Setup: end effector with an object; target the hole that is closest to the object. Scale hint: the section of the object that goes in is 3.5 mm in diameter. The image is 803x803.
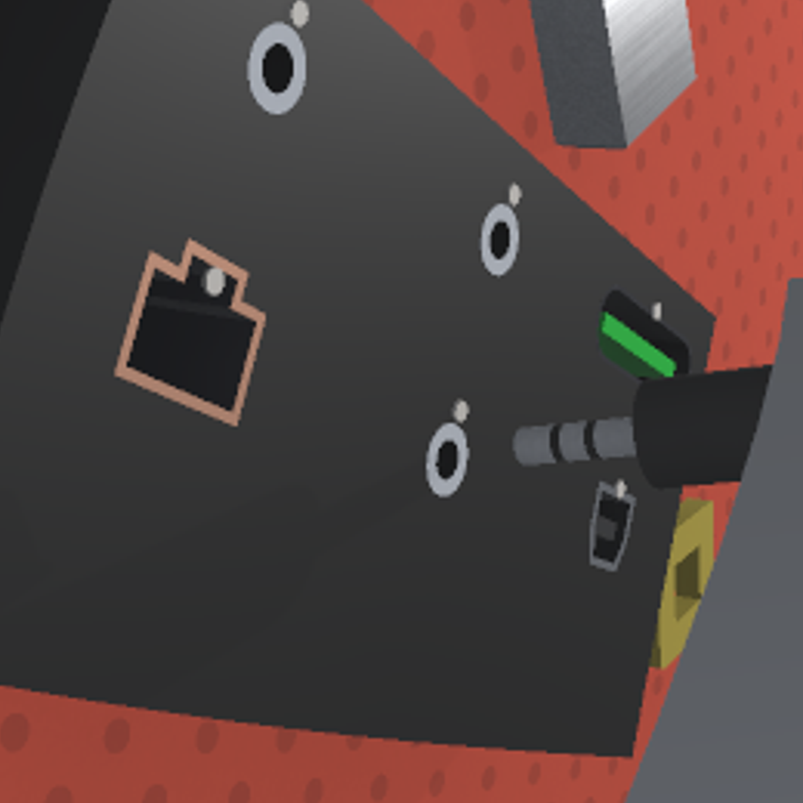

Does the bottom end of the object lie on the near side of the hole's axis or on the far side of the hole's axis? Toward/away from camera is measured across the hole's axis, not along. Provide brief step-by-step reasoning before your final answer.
Tip at (518, 447), hole at (447, 459)
Gap along the axis ≈ 4.8 mm
Pushed straight in, it lands at (474, 440)
Its miss has a component of 24.7 px to the far side
Scale that way ≈ 5.6 px/mm
Offset = 24.7 / 5.6 = 4.4 mm
Answer: Far side

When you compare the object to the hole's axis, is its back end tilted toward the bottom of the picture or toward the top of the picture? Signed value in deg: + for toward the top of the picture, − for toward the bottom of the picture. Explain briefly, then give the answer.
Tip at (518, 447)
20 mm back along its center line: (716, 427)
If it were straight, that would be at (713, 475)
The difference has a component of 48.6 px toward the top of the picture
At about 11.21 px/mm, that's 48.6 / 11.21 = 4.3 mm
Its back end leans asin(4.3 / 20) = 12° that way, so its tip points toward the bottom of the picture
Answer: 12
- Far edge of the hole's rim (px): (457, 461)
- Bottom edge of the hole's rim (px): (444, 480)
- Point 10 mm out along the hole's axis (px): (539, 475)
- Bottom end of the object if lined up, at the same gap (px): (491, 467)
